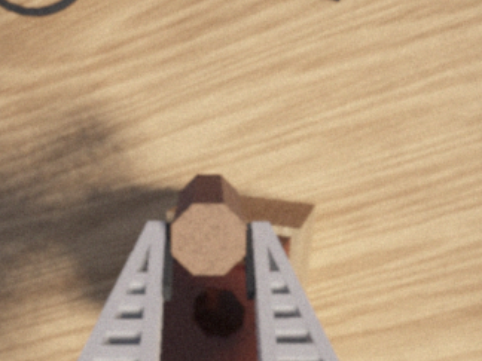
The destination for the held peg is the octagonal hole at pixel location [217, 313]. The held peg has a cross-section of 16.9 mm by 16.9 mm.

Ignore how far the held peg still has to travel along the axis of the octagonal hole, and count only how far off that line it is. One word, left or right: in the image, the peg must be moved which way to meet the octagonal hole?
left

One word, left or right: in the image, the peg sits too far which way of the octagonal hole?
right

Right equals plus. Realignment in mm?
-1.5 mm

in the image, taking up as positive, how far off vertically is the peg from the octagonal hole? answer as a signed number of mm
+40.6 mm

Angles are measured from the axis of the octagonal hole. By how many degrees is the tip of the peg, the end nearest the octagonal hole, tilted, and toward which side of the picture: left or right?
17.1° to the left

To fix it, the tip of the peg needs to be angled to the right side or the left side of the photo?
It needs to be angled to the right side.

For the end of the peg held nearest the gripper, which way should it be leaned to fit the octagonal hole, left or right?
left
